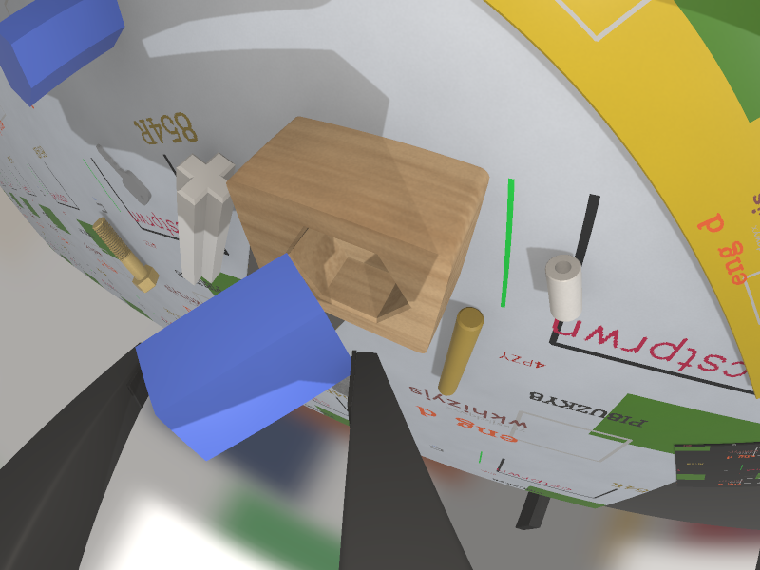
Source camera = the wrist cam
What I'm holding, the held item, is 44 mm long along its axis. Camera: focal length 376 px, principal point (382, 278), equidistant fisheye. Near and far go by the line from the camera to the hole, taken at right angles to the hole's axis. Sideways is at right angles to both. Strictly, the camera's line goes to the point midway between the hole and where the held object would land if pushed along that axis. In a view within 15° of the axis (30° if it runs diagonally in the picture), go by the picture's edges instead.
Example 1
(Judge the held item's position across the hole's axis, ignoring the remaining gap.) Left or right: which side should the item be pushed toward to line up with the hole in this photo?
right
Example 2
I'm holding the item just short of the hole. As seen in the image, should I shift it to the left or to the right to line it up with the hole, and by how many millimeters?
To the right, 0.8 mm
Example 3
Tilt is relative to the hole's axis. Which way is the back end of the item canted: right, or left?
It's canted left.
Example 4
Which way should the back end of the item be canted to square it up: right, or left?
It should be canted right.
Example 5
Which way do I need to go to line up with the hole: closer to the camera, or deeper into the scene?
Deeper into the scene.
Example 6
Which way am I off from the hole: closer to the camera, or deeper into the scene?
Closer to the camera.
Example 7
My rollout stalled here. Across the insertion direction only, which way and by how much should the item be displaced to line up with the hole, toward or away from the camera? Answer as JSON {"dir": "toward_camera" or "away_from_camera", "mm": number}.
{"dir": "away_from_camera", "mm": 1.6}
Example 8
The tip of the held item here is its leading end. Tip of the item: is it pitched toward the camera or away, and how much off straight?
Toward, 18°
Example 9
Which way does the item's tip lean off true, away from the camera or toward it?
Toward
